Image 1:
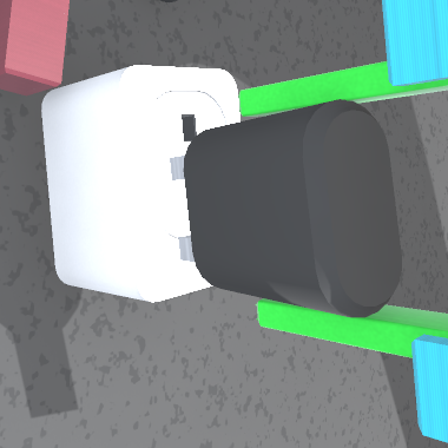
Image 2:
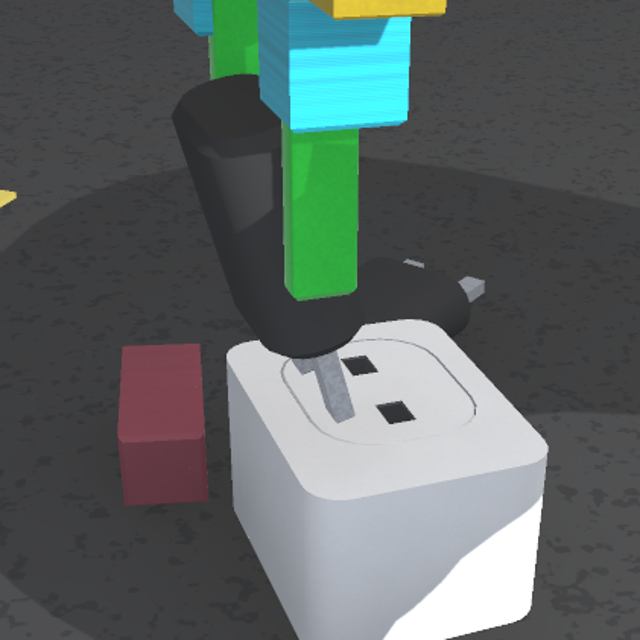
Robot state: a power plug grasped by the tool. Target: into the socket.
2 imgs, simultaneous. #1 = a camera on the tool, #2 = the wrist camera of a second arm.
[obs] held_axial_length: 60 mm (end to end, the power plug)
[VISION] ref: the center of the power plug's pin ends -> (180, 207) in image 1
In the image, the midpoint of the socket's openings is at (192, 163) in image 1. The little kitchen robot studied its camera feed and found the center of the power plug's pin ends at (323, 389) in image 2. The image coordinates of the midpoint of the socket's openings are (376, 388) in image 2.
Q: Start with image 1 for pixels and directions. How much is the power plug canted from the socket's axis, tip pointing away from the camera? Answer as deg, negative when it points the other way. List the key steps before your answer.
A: If it were straight, the power plug would be seen about 47° from end-on
It's seen about 32° from end-on
Its tail end leans 47 - 32 = 15° towards the camera, so its tip points away from the camera
=> 15
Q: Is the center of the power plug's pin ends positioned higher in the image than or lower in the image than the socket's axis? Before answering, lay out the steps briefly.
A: Tip at (180, 207), socket at (192, 163)
Gap along the axis ≈ 8.8 mm
Pushed straight in, it lands at (157, 207)
Its miss has a component of 42.8 px down in the image
Scale that way ≈ 3.34 px/mm
Offset = 42.8 / 3.34 = 12.8 mm
=> lower
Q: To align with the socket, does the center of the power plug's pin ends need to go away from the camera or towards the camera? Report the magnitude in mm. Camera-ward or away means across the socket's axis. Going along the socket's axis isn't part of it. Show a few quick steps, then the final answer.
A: Image 1: tip at (180, 207), socket at (192, 163)
Image 2: tip at (323, 389), socket at (376, 388)
Let g be the gap along the axis, d the offset away from image 1's camera, and s the offset downward in image 1
s ≈ 12.8 mm
In image 1 it looks -4.2 mm out along the axis: 0.74 g + 0.67 d - 0.03 s = -4.2
In image 2 it looks -10.8 mm across the axis (right is positive): 0.95 d + 0.31 s = -10.8
Solving: g = 8.9 mm, d = -15.5 mm
=> 15.5 mm away
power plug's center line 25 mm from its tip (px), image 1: (237, 207)
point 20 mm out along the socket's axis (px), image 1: (247, 159)
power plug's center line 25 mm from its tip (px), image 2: (290, 280)
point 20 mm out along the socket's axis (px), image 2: (378, 304)
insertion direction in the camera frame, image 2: [-0.06, 0.85, 0.53]
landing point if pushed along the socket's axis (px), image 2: (323, 426)
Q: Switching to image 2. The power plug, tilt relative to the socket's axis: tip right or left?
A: right
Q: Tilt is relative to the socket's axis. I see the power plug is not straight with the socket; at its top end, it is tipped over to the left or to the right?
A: It is tipped to the left.
